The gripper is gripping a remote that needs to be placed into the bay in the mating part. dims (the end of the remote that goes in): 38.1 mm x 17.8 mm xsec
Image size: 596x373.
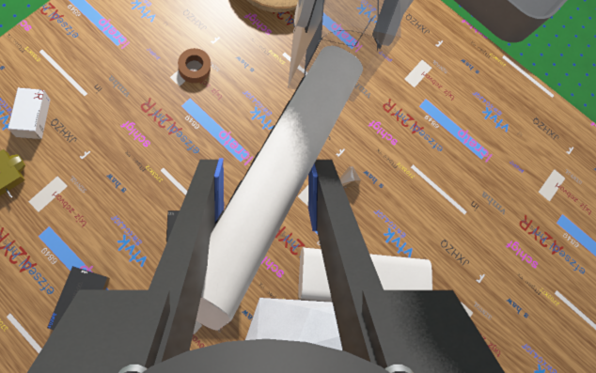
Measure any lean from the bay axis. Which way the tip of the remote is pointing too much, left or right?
It points too much to the right.
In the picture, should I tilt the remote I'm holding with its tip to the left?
Yes
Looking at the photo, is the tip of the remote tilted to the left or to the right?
To the right.
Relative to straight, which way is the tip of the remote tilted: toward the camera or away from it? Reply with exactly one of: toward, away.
away
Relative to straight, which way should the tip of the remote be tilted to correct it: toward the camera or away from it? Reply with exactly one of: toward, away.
toward
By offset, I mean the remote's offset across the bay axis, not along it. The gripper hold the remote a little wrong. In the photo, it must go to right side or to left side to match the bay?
Right side
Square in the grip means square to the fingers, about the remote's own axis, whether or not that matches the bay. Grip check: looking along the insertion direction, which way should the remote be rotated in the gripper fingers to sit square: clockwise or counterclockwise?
Counterclockwise
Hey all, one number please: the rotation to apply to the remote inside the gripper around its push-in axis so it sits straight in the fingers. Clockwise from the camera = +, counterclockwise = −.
-14°
